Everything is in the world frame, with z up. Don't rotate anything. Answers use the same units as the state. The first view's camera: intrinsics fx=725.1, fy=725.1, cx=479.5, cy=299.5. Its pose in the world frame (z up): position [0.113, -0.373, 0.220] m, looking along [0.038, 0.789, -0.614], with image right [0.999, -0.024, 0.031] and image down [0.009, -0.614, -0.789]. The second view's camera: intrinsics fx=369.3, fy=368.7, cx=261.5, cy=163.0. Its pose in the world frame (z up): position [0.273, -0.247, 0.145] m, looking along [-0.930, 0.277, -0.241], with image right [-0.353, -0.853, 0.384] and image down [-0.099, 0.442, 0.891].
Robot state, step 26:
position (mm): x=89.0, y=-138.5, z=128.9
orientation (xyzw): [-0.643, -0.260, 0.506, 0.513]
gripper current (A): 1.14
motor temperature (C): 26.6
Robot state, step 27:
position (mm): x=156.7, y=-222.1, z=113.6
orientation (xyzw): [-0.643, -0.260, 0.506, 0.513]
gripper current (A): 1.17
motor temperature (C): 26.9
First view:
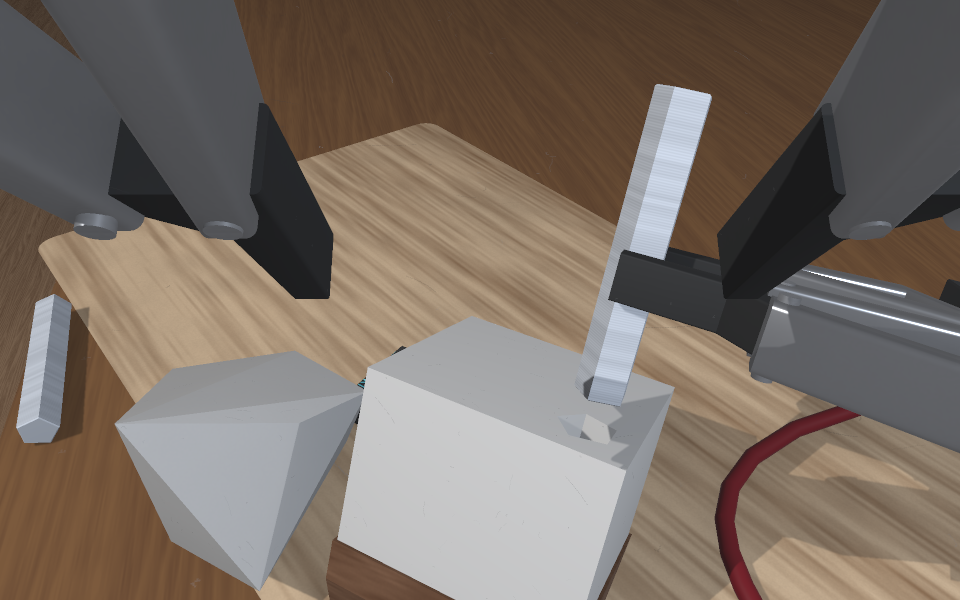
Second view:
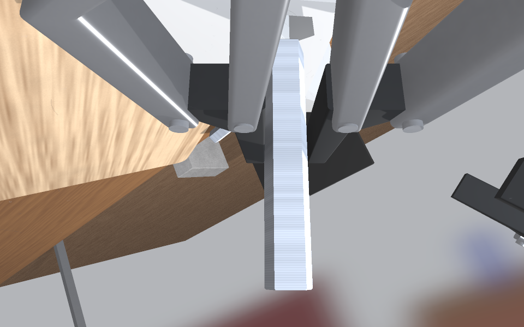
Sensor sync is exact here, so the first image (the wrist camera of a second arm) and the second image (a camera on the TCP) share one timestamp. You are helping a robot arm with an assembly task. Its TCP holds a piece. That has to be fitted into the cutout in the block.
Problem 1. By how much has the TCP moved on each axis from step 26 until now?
x=67.7, y=-83.6, z=-15.3
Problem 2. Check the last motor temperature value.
26.9 C
